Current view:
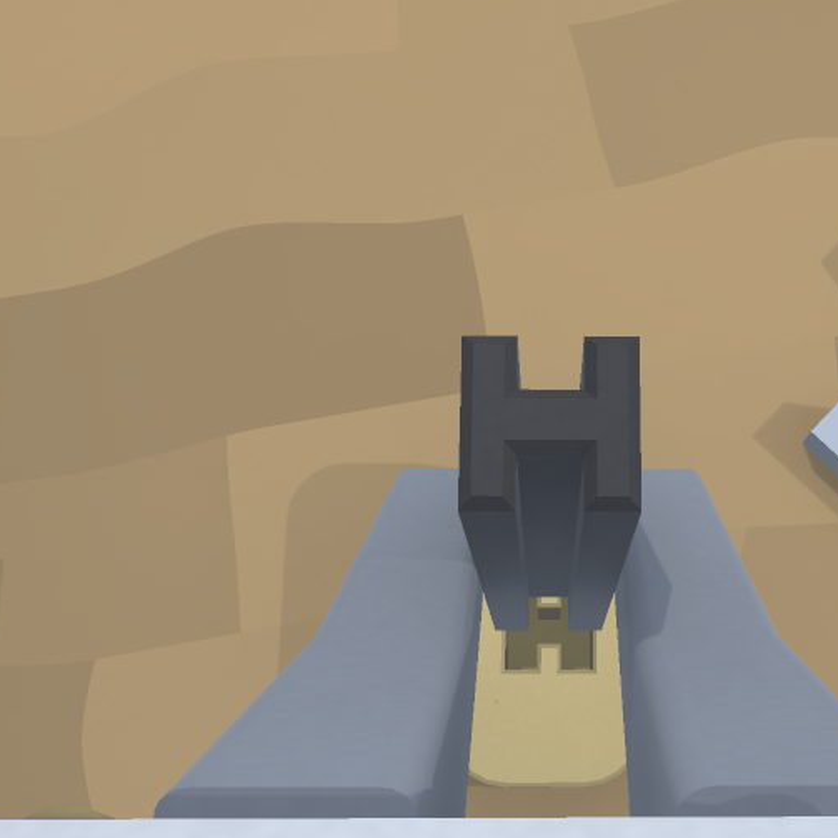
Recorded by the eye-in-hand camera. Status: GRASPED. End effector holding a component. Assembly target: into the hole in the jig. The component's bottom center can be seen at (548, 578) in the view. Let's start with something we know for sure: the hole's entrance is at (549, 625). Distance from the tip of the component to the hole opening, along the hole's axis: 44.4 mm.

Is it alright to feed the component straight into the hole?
Yes. It's lined up and straight, so guide it straight in.
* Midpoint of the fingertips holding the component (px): (549, 511)
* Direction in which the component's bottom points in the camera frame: [-0.03, 0.28, 0.96]
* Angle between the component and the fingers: 36°
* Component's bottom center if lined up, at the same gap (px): (549, 575)
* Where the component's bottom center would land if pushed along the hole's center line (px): (548, 627)
